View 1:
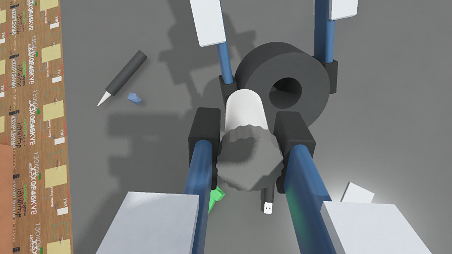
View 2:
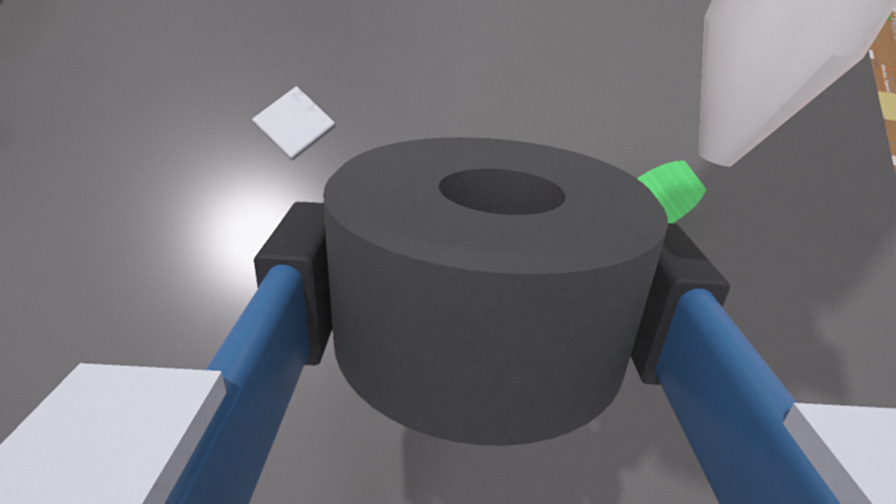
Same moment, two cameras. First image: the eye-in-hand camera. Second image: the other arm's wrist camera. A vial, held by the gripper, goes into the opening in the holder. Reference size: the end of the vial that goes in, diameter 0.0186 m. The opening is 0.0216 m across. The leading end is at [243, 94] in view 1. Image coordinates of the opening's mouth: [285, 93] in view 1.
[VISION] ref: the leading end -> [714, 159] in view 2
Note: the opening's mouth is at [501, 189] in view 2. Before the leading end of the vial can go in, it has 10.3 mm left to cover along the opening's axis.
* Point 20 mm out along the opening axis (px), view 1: [297, 106]
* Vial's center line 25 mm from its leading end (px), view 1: [244, 112]
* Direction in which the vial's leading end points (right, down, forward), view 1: [0.03, -0.48, 0.88]
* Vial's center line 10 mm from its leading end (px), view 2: [751, 89]
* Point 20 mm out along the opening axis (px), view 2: [515, 65]
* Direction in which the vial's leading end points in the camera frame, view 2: [-0.21, 0.83, 0.51]
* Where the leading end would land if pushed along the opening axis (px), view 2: [694, 224]
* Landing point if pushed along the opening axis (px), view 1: [239, 87]

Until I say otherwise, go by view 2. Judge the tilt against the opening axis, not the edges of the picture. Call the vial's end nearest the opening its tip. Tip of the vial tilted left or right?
Left

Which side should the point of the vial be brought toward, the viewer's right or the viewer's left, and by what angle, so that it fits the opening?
The viewer's right, 10°

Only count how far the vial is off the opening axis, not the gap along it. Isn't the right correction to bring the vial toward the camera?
No

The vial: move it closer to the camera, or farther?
Farther
